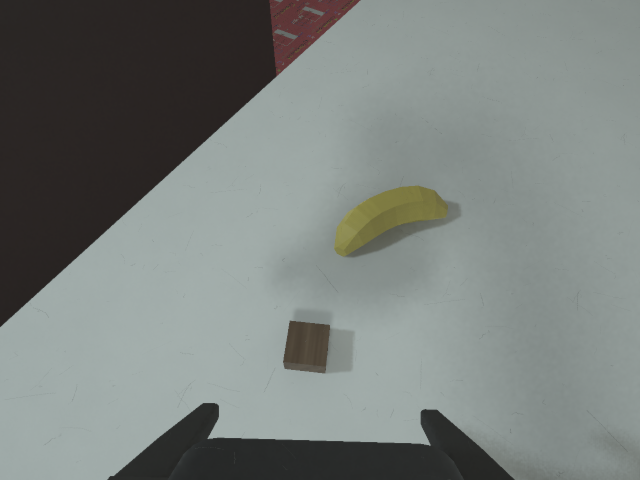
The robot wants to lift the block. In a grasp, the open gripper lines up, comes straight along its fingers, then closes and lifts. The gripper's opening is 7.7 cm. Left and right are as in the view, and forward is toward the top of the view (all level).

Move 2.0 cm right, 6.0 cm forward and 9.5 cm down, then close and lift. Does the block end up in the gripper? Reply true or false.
false

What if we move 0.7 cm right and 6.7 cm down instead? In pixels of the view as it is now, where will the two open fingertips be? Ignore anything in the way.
(258, 438) and (406, 442)

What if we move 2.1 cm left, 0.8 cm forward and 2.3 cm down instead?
(185, 403) and (360, 408)

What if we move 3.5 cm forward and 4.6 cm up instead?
(205, 272) and (435, 278)

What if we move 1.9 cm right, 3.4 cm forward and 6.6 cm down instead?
(284, 370) and (421, 374)

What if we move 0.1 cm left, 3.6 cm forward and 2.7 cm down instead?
(239, 343) and (397, 347)

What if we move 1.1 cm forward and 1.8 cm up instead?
(213, 368) and (426, 374)
